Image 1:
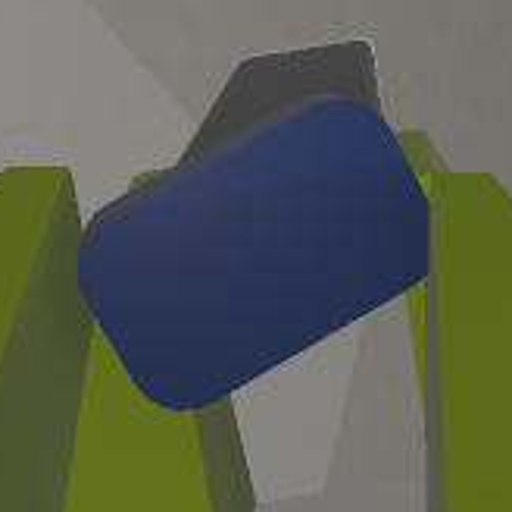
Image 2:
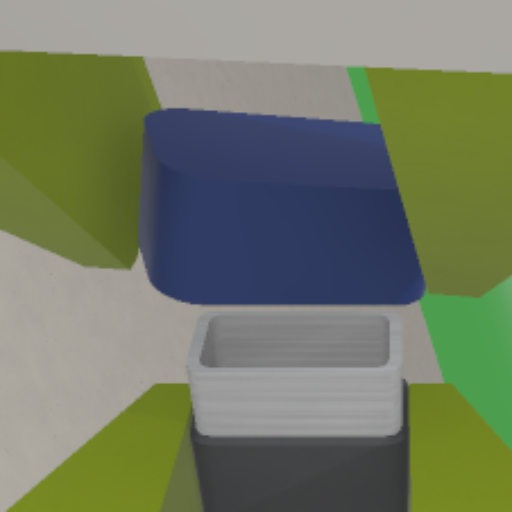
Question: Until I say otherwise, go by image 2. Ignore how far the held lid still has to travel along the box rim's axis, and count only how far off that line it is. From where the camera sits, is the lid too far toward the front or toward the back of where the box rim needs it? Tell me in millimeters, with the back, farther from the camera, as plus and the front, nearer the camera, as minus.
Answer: +4 mm

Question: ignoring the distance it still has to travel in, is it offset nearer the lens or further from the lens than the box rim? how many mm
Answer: further from the lens, 4 mm

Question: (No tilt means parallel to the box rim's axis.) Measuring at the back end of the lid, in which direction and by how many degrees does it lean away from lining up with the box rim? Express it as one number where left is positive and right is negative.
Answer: -12°

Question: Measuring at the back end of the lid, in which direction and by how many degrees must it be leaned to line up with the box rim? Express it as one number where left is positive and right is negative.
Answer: +12°

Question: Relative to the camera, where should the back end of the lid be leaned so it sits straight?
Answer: Toward the camera

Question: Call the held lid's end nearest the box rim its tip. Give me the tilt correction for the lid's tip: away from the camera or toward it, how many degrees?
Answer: Away from the camera, 4°

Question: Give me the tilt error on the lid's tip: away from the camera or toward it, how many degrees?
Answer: Toward the camera, 4°

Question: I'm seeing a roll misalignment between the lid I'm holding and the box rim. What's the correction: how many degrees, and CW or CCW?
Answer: 19° CW

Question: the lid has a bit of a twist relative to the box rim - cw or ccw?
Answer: ccw

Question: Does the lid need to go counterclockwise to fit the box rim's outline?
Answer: No

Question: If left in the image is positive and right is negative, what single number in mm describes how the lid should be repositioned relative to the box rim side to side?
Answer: -1 mm

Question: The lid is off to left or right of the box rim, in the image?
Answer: Left

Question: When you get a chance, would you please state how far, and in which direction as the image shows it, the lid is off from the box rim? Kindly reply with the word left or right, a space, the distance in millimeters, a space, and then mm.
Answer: left 1 mm

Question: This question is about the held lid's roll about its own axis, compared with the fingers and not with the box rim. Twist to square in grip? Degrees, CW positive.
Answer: +29°
